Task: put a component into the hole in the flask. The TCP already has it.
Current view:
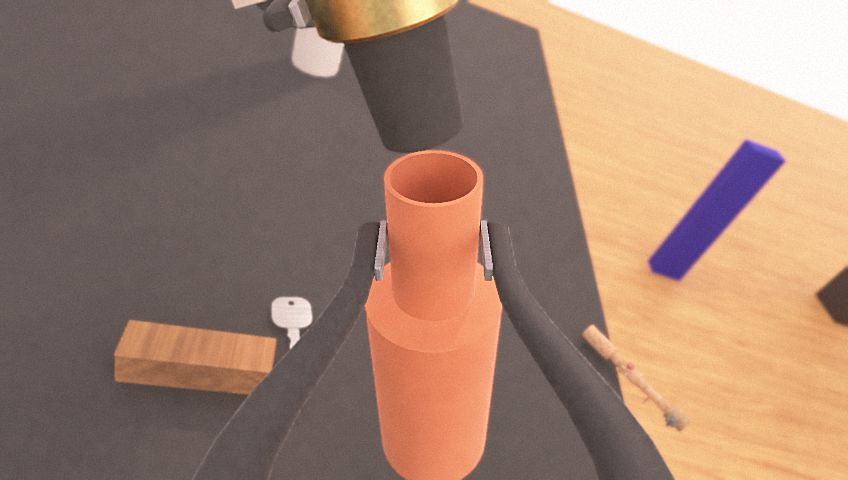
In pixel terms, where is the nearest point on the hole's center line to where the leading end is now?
[433, 126]
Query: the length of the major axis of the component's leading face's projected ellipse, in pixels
84 px
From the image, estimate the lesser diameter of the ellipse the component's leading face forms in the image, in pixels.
36 px
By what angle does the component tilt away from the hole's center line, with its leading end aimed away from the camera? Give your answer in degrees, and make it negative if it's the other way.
-4
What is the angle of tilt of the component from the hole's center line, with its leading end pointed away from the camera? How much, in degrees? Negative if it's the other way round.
-4
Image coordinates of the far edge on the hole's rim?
[433, 153]
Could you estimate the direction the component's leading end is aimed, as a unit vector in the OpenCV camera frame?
[0.24, 0.78, 0.58]
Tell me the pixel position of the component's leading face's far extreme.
[423, 113]
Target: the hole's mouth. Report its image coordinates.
[433, 176]
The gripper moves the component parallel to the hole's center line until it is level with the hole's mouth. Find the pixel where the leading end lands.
[423, 182]
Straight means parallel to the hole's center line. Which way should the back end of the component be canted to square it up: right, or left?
It should be canted right.
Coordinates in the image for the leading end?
[422, 131]
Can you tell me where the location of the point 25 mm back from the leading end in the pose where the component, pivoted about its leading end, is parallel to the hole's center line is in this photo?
[421, 21]
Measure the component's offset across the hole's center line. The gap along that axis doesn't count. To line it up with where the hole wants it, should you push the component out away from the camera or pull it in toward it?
Push out
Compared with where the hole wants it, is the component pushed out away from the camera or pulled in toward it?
Pulled in
